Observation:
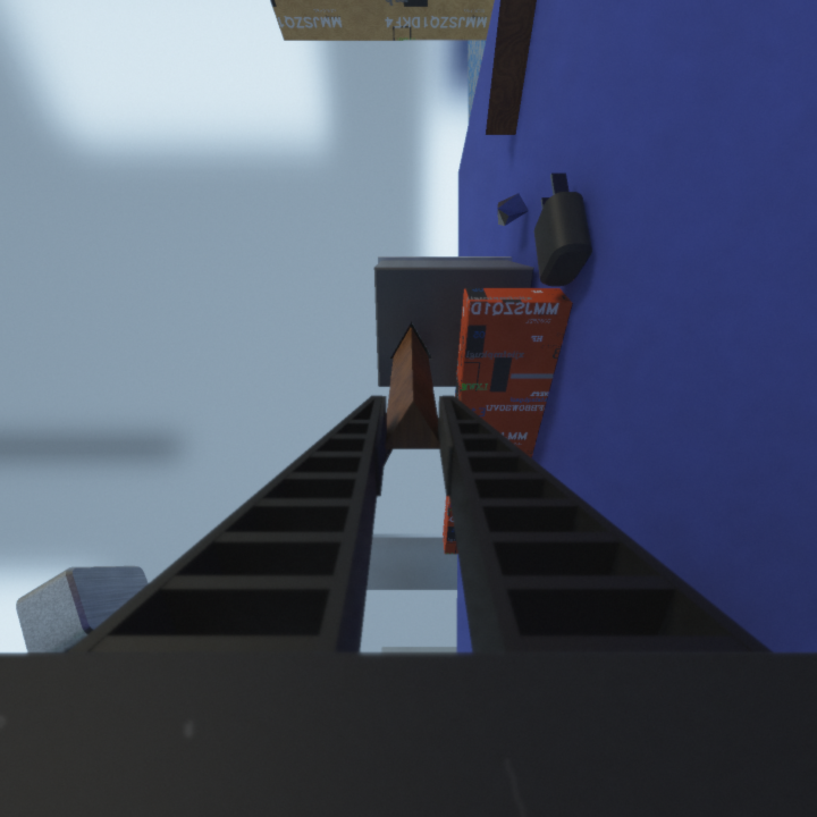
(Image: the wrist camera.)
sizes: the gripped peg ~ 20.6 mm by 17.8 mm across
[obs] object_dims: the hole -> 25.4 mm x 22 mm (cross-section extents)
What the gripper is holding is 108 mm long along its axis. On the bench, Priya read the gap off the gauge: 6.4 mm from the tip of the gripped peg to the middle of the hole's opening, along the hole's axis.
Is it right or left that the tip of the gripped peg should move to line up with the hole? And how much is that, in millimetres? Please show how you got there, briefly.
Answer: Tip at (410, 346), hole at (411, 347)
Gap along the axis ≈ 6.4 mm
Pushed straight in, it lands at (410, 344)
Its miss has a component of 0.5 px left
Scale that way ≈ 1.67 px/mm
Offset = 0.5 / 1.67 = 0.3 mm
Answer: Right, 0.3 mm
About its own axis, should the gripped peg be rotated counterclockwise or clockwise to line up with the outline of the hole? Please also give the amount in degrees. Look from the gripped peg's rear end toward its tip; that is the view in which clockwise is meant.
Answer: 0°
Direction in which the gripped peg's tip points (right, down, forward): [0.00, -0.41, 0.91]
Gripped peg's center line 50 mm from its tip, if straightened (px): (411, 375)
